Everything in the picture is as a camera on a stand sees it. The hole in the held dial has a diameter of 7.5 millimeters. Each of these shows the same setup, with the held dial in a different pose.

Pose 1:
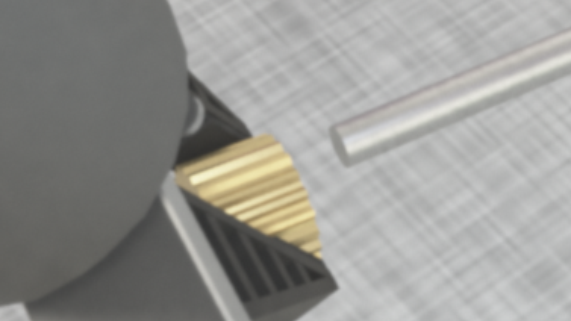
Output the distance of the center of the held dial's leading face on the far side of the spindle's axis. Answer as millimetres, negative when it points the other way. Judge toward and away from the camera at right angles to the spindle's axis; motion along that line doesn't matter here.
2.7
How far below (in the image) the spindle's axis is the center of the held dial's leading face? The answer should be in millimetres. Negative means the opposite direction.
4.7

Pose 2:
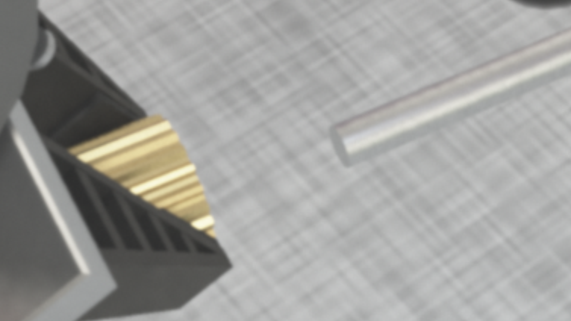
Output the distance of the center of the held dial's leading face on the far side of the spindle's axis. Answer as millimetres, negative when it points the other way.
5.3
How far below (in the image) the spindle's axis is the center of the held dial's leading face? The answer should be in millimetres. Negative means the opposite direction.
-4.3

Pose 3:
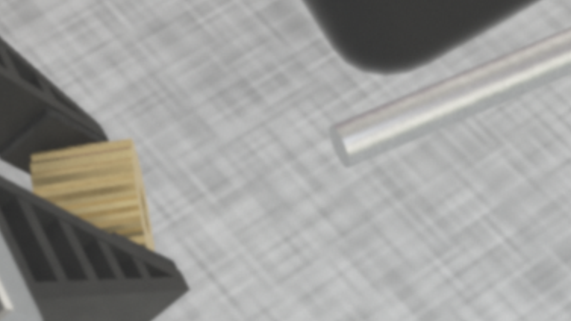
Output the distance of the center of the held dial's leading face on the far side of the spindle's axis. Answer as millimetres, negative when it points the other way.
3.3
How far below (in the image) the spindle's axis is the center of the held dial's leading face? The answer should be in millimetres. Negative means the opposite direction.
-2.5

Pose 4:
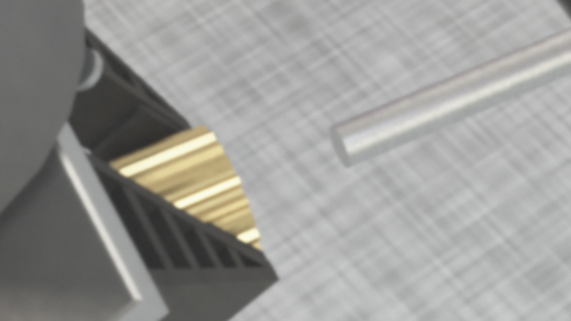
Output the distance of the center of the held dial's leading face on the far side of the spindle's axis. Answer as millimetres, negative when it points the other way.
0.0
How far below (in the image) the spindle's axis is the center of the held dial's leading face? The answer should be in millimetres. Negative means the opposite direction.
0.0

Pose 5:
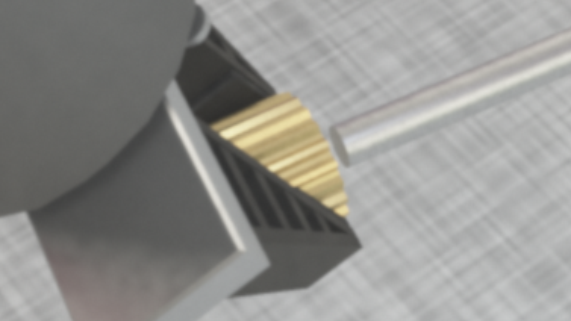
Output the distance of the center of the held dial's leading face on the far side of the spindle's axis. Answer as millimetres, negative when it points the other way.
0.0
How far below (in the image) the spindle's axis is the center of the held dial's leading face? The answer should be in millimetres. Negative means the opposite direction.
0.0

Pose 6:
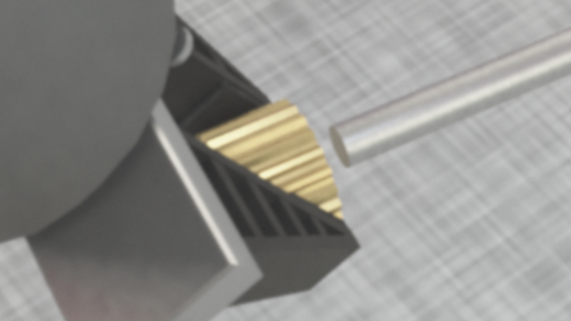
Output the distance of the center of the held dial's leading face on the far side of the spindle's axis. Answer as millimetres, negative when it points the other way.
4.1
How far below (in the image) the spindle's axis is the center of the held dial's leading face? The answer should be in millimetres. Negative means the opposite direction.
0.8

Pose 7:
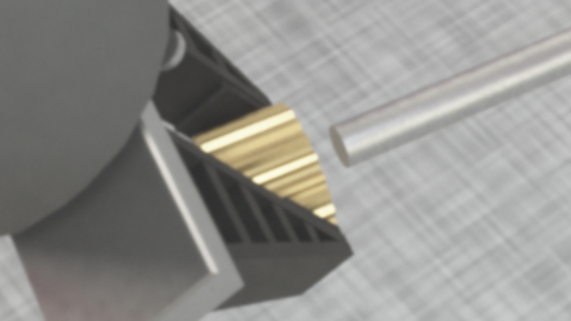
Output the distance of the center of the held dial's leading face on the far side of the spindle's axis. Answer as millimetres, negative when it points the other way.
3.2
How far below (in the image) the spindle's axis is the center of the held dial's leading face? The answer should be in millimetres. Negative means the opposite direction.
1.2

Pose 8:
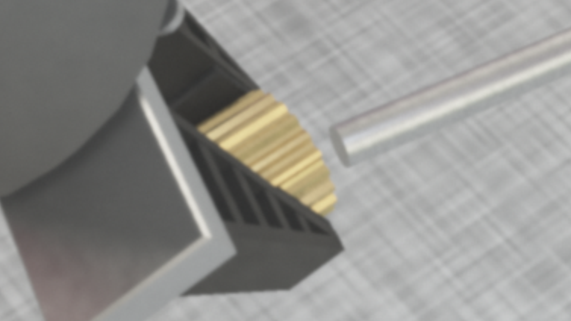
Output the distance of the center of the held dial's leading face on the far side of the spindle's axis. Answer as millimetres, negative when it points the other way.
1.4
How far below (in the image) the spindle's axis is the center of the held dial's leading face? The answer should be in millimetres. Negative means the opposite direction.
-2.1
